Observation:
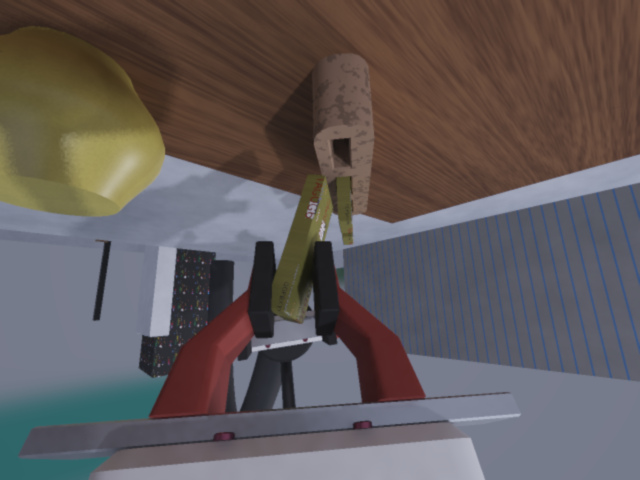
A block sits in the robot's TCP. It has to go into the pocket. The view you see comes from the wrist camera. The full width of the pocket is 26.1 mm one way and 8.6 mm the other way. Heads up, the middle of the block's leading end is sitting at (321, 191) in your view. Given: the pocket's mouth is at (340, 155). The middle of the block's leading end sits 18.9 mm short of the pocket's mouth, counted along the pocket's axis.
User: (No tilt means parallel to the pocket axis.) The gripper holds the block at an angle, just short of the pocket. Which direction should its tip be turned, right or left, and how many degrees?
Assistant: Left, 15 degrees

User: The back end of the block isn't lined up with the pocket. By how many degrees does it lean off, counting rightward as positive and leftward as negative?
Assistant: -15°

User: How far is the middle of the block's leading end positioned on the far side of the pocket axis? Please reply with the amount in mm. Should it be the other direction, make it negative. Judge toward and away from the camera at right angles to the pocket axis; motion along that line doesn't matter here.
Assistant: -1.0

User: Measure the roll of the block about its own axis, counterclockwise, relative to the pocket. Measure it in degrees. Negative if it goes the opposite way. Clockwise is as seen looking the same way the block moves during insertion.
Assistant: 4

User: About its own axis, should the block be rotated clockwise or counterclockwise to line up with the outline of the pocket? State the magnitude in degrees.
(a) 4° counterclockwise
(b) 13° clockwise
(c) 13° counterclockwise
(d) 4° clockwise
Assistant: d

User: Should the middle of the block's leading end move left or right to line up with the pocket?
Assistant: Right

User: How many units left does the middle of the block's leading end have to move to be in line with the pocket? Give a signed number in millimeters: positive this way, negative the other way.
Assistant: -9.9

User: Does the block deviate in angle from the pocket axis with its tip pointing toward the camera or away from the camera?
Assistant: Away

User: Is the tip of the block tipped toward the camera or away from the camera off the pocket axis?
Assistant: Away

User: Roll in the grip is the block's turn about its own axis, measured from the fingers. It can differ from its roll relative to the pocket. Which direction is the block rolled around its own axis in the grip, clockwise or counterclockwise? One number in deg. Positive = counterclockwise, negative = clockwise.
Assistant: 16
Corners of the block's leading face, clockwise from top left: (309, 174), (324, 175), (332, 207), (319, 205)
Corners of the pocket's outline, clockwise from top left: (329, 140), (348, 138), (350, 167), (334, 169)
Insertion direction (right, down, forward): [-0.03, -0.98, 0.22]
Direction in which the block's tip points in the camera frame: [0.23, -0.89, 0.39]
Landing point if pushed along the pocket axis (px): (320, 155)
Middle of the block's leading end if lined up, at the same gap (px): (342, 191)
